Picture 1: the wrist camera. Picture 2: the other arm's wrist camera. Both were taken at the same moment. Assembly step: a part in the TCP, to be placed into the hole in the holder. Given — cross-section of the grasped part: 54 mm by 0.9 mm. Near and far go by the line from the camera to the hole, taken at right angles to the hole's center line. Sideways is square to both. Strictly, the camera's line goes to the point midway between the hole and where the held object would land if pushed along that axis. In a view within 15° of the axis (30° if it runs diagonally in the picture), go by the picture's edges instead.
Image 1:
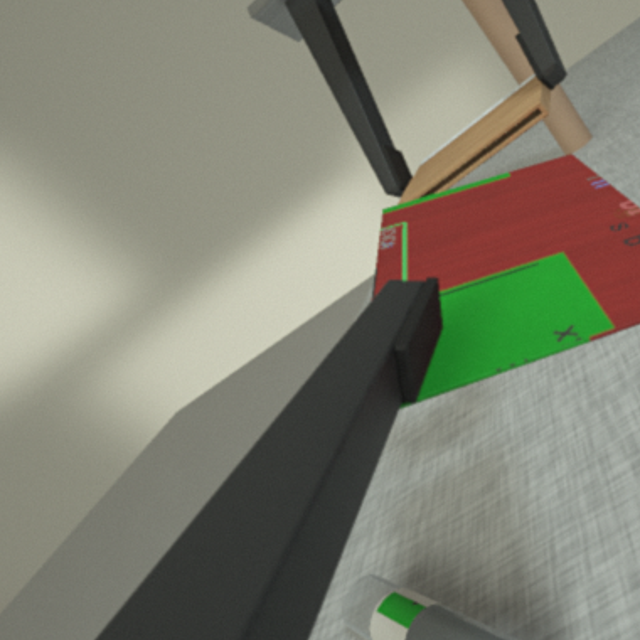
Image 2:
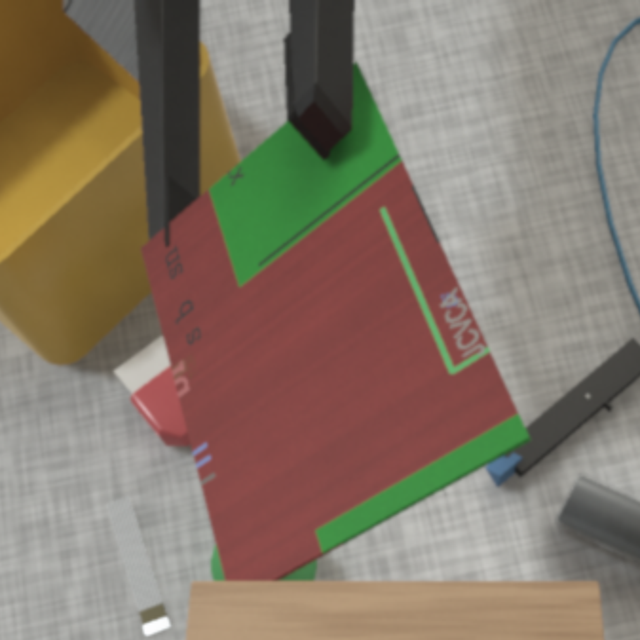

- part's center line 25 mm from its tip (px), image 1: (493, 209)

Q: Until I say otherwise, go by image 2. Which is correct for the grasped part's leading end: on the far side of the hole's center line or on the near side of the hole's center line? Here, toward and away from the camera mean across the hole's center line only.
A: far side
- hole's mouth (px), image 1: (466, 165)
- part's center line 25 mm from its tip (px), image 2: (324, 404)

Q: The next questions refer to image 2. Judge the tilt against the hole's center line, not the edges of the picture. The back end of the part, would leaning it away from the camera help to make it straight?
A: No

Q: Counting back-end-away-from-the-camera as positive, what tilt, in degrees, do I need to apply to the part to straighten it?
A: -3 degrees
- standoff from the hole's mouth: 1.09 cm
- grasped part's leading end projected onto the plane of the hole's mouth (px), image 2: (366, 595)
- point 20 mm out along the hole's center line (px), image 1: (455, 196)
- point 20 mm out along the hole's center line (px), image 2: (395, 466)

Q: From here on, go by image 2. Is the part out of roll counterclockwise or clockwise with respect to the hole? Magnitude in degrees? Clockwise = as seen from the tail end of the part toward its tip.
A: 25 degrees clockwise

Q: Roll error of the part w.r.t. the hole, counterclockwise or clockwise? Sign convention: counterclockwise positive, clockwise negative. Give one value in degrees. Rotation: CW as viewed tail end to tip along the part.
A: -25
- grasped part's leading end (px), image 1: (480, 181)
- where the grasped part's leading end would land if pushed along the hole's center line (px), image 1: (485, 166)
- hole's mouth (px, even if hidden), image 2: (395, 586)
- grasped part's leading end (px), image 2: (367, 530)
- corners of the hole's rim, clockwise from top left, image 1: (400, 212), (536, 109), (540, 114), (404, 215)

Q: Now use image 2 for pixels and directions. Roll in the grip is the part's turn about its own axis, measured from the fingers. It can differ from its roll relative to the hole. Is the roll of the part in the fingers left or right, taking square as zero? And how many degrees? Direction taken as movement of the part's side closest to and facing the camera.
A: 14 degrees right

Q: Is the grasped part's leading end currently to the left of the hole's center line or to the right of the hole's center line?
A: left
